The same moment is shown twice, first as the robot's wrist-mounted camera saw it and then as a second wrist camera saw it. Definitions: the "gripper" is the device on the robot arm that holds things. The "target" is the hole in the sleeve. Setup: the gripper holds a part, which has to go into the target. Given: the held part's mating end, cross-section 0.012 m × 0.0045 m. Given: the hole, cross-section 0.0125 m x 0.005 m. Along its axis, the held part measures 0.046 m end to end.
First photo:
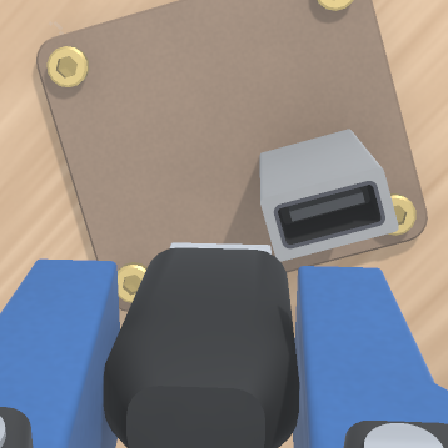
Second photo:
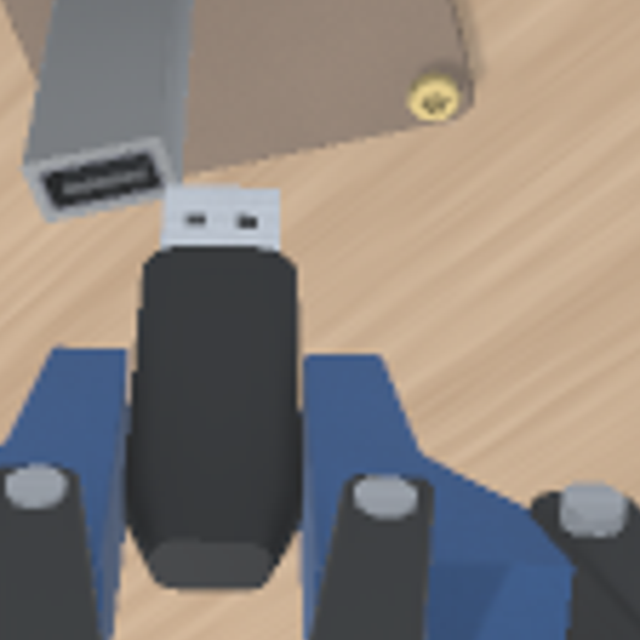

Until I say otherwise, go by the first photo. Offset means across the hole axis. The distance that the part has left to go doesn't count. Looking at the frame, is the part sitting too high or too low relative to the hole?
Too low
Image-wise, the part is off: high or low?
Low
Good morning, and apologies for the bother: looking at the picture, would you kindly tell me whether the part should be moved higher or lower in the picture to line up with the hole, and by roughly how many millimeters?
Higher, by 4.1 mm
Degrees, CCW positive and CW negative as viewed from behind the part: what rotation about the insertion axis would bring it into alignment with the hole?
17°
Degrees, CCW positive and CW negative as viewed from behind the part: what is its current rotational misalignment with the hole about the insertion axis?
-17°
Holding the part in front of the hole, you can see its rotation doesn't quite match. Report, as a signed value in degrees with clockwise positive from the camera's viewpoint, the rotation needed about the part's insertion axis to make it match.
-17 degrees
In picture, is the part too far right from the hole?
No
